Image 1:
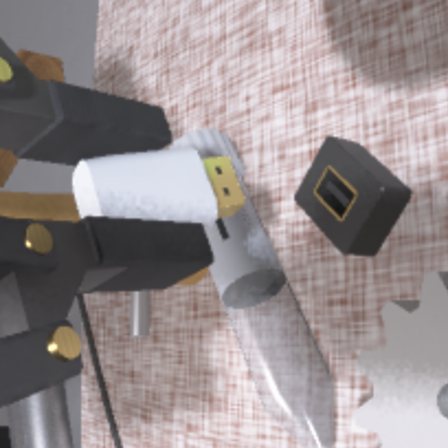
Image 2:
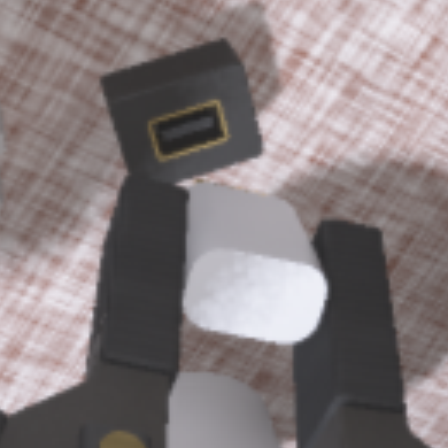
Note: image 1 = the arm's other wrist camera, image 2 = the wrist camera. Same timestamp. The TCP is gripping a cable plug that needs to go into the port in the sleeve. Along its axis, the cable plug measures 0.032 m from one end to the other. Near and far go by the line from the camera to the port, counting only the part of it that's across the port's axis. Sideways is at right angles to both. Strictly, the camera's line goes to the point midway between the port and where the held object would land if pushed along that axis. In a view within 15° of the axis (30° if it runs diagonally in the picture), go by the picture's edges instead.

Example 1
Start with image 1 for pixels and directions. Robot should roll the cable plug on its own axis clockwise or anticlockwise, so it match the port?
anticlockwise
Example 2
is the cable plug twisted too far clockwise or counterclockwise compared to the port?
clockwise
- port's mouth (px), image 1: (335, 193)
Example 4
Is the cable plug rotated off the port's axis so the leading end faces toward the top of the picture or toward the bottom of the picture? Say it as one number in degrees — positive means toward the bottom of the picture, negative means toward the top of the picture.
-14
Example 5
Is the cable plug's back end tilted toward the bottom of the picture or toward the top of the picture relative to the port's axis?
down
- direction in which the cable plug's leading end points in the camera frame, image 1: [0.85, -0.10, 0.52]
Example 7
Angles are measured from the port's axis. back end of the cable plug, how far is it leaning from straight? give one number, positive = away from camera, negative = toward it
+2°
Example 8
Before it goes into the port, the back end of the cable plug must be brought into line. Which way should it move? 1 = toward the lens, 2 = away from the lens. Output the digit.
1
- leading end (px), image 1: (231, 186)
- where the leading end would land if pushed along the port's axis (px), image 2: (185, 116)
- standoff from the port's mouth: 29.0 mm
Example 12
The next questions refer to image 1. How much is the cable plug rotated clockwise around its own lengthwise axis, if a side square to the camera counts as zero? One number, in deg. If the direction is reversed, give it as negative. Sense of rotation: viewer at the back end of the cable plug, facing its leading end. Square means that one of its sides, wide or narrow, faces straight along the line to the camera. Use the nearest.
-22
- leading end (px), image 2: (226, 206)
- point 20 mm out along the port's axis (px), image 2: (215, 190)
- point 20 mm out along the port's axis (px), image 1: (270, 181)
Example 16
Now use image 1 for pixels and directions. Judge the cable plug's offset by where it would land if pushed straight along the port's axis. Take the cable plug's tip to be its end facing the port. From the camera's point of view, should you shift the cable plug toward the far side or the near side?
The near side
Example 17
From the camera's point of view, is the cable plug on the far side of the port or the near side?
The far side
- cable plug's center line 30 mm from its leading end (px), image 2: (253, 290)
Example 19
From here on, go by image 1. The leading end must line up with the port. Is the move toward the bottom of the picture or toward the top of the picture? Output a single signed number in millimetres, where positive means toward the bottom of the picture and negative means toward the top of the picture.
-2.4
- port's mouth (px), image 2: (188, 130)
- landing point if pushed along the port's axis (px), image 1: (329, 202)
